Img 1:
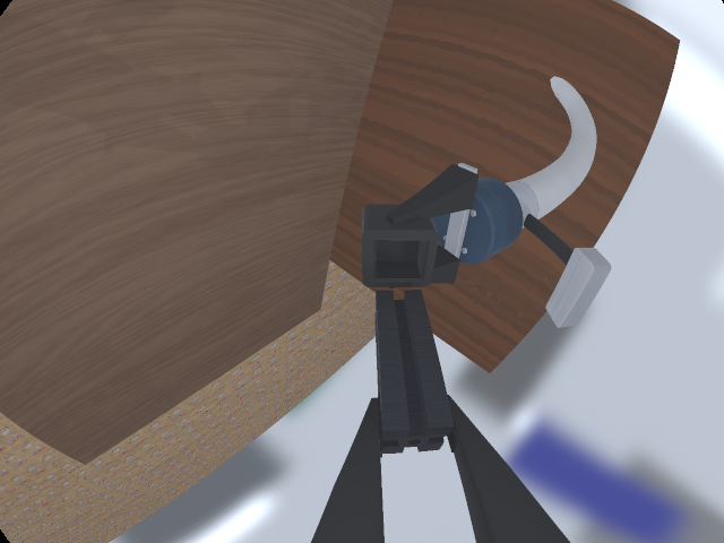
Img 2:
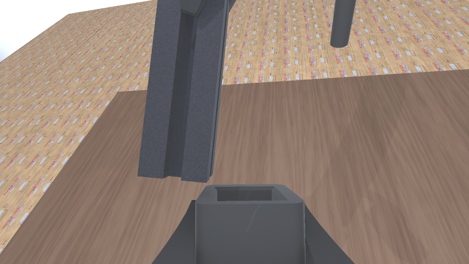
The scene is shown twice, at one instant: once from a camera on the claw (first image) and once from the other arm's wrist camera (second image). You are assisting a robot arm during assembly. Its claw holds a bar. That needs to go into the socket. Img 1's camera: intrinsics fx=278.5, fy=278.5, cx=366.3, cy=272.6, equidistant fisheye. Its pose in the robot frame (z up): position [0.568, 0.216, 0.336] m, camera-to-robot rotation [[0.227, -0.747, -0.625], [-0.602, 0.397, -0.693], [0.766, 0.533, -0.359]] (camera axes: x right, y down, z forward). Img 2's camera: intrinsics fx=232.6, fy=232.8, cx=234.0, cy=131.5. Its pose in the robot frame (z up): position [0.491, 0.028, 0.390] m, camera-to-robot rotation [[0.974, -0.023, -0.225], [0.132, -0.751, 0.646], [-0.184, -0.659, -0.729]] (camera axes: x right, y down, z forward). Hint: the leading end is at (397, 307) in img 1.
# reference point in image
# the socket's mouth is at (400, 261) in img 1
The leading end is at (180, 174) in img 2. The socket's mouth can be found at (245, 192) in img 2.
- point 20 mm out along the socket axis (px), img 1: (403, 283)
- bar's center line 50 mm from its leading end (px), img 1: (405, 366)
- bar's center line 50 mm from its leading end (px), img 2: (190, 75)
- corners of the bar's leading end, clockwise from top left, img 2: (137, 176), (159, 168), (212, 173), (206, 182)
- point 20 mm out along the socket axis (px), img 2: (245, 151)
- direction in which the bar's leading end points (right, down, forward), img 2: [-0.09, 0.99, -0.05]
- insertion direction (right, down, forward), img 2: [0.01, 1.00, -0.06]
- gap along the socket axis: 8.9 mm
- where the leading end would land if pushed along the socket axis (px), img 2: (179, 193)
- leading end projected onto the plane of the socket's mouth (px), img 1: (396, 298)
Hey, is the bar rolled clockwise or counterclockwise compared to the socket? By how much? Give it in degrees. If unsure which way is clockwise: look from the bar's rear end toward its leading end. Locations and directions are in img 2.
0 degrees
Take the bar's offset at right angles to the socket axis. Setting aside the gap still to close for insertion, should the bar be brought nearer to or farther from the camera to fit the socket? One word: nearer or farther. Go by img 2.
nearer
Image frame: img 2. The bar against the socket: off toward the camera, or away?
away
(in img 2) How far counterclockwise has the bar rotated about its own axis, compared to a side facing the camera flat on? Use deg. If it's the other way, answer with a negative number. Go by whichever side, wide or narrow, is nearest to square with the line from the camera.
-12
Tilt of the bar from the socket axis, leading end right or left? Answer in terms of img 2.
left
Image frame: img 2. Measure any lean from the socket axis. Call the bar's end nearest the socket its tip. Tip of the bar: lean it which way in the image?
Right
